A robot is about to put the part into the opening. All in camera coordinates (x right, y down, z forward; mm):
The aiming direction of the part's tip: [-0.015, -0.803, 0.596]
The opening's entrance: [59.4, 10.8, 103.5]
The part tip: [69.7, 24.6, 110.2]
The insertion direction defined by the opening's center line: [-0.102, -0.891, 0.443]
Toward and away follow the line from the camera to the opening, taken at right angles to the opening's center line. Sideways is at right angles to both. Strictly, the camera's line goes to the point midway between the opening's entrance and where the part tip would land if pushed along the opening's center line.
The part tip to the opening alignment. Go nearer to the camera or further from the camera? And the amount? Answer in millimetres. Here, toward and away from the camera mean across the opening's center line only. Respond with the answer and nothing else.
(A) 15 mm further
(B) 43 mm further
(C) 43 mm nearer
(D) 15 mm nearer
D

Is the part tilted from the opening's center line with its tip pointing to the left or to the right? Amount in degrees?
left, 1.4 degrees

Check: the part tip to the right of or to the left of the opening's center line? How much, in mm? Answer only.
right, 1 mm

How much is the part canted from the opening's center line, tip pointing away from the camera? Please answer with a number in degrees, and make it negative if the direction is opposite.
11.2
